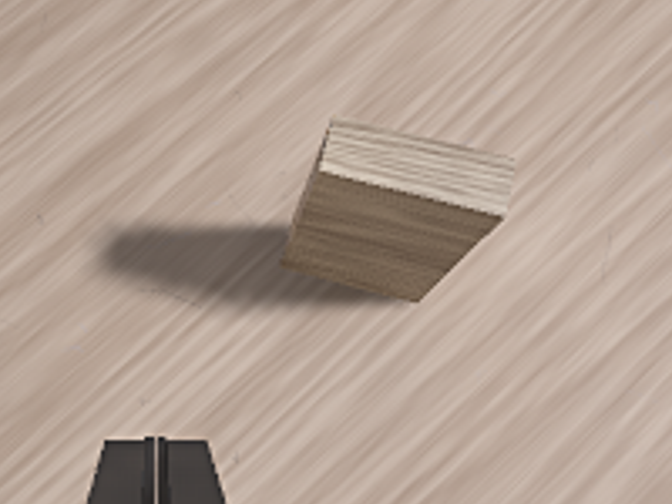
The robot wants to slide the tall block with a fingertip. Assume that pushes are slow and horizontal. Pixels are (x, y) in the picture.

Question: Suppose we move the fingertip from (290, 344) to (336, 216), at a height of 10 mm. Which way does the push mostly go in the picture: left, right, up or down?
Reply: up

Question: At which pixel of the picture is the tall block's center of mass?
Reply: (380, 221)

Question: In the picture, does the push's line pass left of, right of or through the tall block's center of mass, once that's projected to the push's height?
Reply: Left of it

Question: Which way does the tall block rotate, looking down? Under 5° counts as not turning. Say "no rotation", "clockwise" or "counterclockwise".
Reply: clockwise
